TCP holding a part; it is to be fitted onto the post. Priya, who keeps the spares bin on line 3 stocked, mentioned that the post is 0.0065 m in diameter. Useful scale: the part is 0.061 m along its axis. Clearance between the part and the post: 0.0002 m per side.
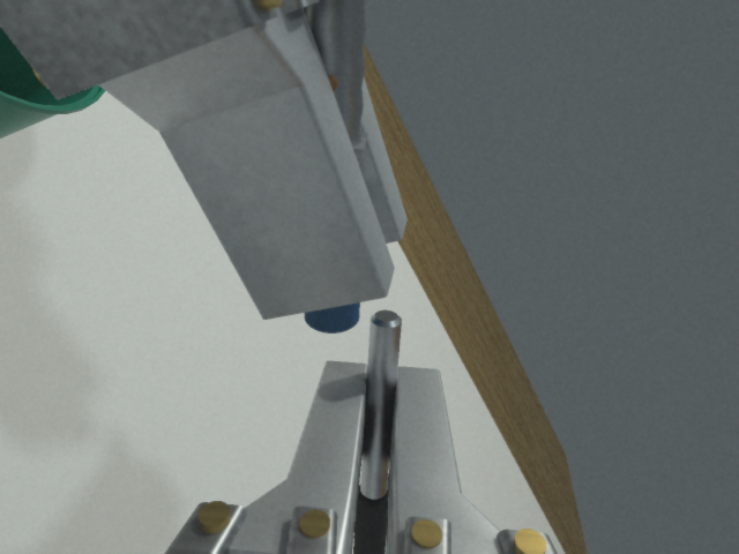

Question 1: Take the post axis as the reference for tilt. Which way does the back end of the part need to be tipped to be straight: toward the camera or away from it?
The back end needs to be tipped away from the camera.

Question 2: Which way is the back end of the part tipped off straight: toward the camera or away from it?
The back end is tipped toward the camera.

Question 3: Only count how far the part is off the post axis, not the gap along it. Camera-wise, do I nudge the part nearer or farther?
farther

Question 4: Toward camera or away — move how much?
3.0 mm away from the camera.

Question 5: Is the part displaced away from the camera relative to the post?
No

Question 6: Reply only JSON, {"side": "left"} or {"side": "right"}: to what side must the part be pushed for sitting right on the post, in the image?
{"side": "right"}
